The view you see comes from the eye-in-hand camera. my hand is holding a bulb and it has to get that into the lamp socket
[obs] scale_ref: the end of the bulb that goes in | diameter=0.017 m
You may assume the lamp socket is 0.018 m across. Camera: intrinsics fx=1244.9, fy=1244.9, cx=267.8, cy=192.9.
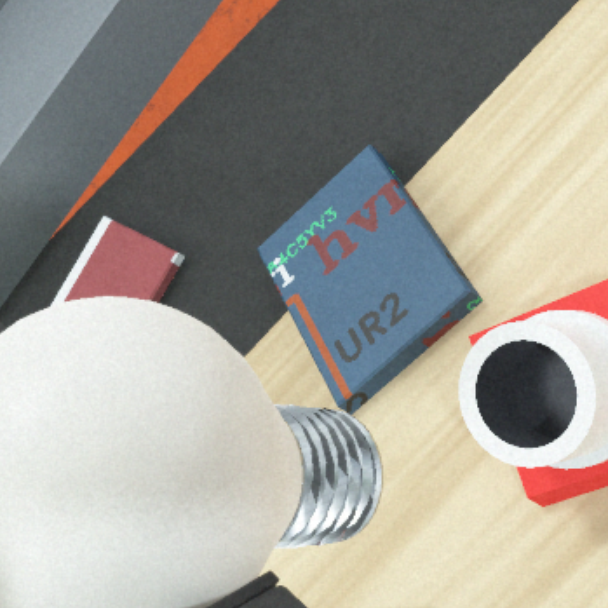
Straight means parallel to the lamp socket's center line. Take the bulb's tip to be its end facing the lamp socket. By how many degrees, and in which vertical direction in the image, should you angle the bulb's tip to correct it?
6° up
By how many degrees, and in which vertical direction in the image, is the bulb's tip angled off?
6° down
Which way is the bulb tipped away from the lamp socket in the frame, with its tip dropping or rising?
dropping
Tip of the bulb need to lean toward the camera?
No
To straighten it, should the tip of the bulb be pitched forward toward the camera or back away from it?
The tip should be pitched back away from the camera.
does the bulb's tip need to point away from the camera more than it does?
yes
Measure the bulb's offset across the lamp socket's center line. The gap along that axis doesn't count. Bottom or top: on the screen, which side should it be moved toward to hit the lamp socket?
top
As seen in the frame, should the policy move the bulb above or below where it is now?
Above
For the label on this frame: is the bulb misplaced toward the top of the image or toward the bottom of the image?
Bottom
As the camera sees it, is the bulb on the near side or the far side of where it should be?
the far side
